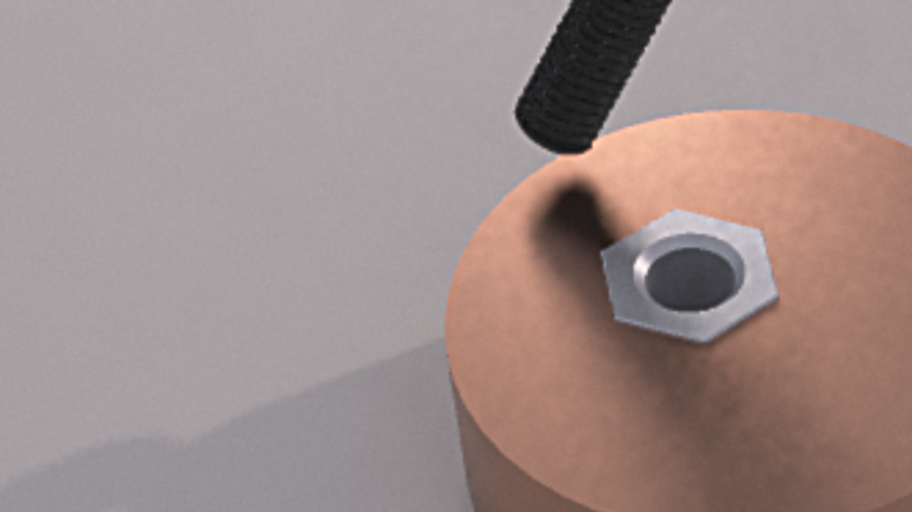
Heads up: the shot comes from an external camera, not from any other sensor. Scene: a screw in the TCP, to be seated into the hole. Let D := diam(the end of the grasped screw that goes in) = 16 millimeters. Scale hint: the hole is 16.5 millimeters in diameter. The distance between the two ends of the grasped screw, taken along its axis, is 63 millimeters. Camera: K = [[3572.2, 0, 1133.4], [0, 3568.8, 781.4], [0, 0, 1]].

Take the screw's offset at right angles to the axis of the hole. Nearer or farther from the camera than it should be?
farther

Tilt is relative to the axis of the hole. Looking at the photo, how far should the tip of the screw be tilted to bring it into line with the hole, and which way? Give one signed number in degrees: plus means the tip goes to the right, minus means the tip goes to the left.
29°

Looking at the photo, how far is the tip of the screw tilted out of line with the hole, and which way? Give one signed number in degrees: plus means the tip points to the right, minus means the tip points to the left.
-29°

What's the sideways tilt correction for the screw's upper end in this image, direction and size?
Left, 29°

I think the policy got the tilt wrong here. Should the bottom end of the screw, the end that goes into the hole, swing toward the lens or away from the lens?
away

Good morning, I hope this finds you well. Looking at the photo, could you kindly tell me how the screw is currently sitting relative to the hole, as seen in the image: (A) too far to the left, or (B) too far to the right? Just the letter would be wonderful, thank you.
A

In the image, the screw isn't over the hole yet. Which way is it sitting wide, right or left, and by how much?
Left, 22.3 mm

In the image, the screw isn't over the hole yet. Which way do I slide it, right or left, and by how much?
Right, 22.3 mm
